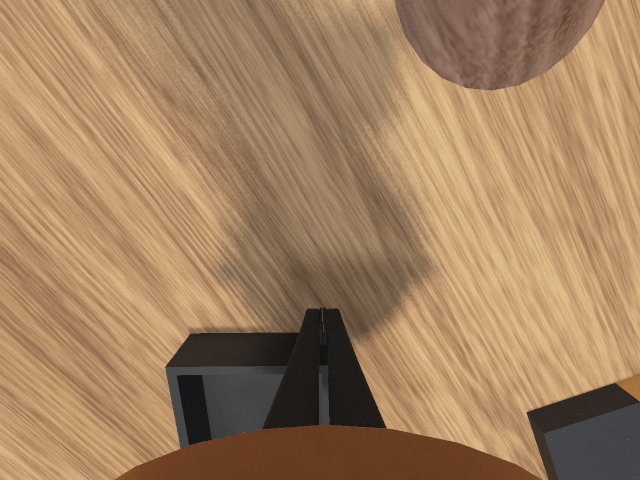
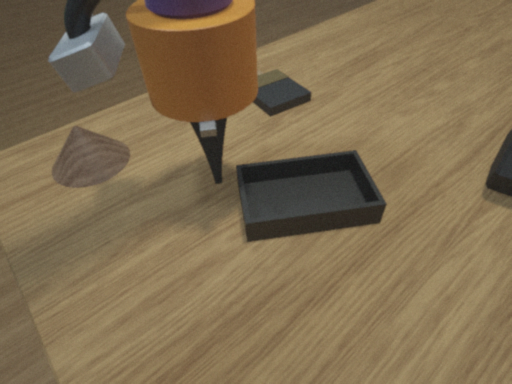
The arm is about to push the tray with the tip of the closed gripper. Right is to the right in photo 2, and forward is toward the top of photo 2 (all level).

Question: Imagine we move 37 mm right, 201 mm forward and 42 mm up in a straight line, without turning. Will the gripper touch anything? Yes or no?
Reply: No
